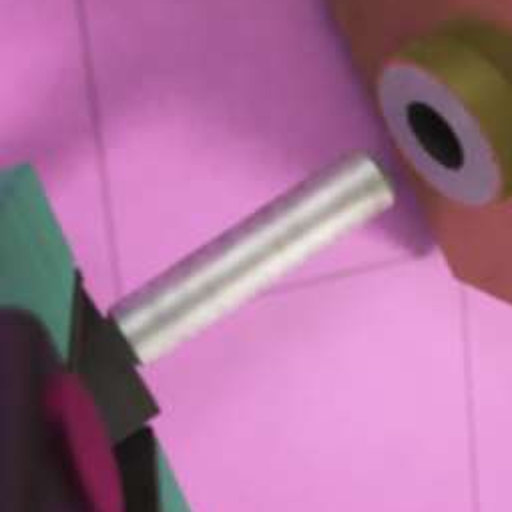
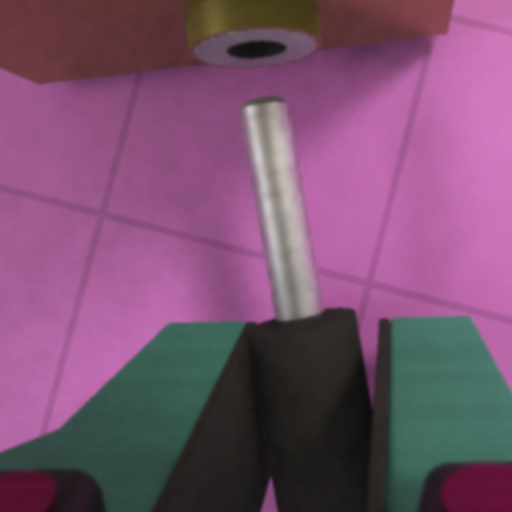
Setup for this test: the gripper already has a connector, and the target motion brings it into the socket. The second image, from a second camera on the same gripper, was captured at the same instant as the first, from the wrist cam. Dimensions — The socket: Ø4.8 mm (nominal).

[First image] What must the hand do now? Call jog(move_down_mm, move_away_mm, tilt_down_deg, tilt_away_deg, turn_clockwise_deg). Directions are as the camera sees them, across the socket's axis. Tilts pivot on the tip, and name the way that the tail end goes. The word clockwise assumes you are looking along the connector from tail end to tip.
jog(0.1, -0.1, 0, -6, 0)
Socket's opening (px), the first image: (434, 135)
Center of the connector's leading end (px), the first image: (379, 171)
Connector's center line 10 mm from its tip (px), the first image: (235, 265)
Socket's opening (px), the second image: (256, 49)
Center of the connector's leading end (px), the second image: (262, 99)
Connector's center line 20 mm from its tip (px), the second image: (305, 345)
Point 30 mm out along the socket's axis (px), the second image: (298, 428)
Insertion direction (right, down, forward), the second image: [-0.12, -0.99, 0.04]
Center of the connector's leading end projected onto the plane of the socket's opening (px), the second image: (257, 49)
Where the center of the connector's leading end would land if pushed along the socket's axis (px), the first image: (433, 135)
